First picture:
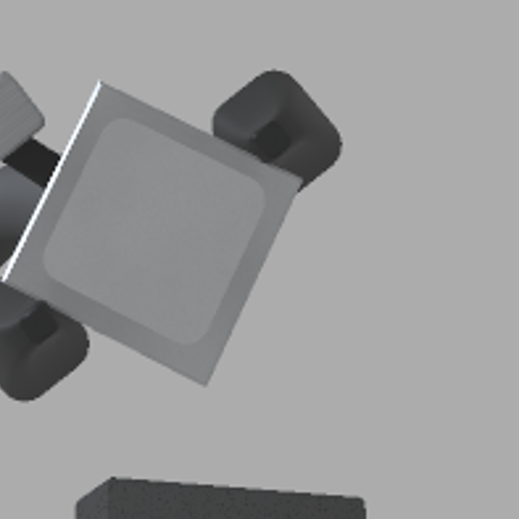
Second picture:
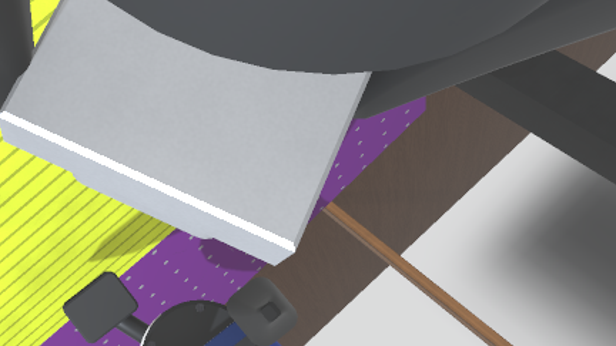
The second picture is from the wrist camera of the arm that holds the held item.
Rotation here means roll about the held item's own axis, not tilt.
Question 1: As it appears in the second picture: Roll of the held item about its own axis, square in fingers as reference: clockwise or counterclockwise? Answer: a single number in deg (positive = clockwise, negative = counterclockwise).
26

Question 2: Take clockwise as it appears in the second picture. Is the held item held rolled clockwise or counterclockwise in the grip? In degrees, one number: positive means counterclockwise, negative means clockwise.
-26

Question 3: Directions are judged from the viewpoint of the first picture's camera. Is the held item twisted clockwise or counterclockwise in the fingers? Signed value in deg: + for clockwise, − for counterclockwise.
-26

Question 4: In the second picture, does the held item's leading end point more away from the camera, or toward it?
away

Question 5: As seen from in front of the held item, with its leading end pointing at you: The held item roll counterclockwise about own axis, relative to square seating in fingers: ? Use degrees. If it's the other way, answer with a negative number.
26
